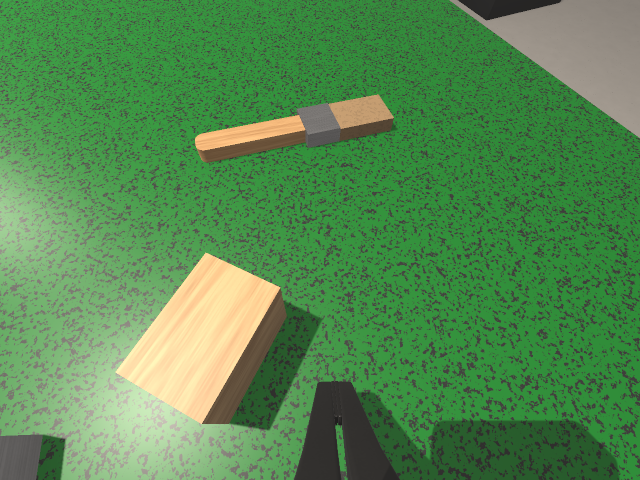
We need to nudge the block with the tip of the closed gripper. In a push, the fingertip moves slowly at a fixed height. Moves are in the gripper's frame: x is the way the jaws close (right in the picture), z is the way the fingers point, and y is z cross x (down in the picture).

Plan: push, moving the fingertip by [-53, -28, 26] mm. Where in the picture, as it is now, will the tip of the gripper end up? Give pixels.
[221, 298]

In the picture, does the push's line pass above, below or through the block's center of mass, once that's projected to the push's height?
Above it

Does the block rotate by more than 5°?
Yes
